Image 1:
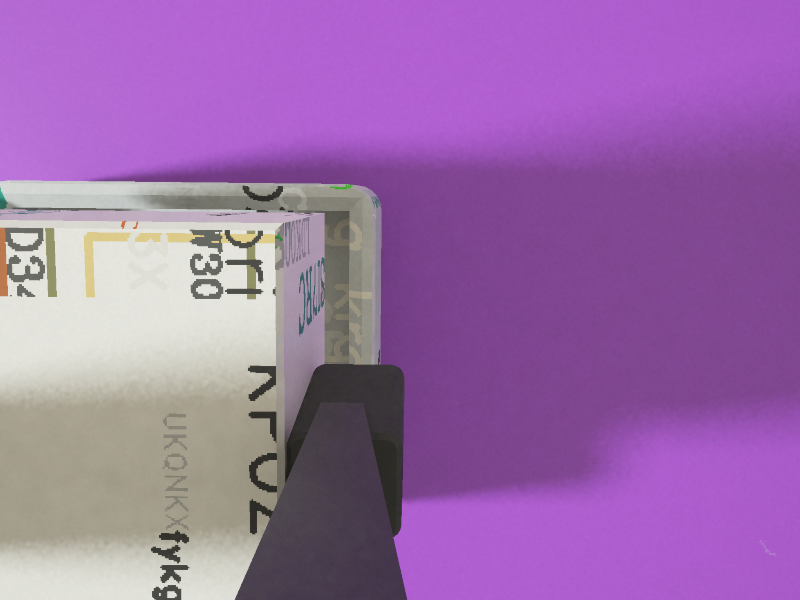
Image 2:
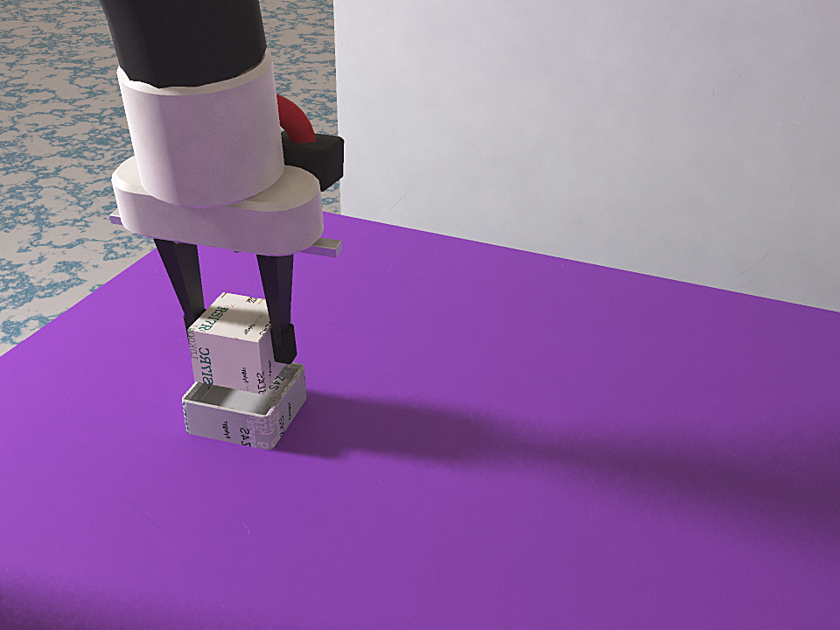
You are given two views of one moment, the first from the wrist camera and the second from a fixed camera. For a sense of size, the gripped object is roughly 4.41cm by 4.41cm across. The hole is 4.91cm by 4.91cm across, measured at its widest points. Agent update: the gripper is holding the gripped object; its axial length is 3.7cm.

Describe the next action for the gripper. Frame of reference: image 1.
Shift the gripped object 2.5 mm down in the image. Then push it straight in.
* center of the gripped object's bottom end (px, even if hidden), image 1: [163, 373]
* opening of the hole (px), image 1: [180, 377]
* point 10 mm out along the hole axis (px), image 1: [160, 394]
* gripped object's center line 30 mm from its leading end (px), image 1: [75, 437]
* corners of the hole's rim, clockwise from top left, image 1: [5, 207], [348, 211], [347, 540], [21, 535]
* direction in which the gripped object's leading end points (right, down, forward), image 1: [0.01, -0.12, 0.99]
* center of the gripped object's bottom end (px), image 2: [245, 368]
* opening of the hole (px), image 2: [244, 381]
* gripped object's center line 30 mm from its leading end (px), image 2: [240, 325]
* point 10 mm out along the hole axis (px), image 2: [243, 368]
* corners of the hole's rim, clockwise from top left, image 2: [226, 353], [298, 366], [265, 413], [188, 397]
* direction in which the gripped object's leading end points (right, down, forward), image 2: [-0.01, 0.85, 0.52]
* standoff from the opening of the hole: 8.5 mm
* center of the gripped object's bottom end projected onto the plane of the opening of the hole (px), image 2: [246, 379]
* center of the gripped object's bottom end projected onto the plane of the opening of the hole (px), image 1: [180, 361]
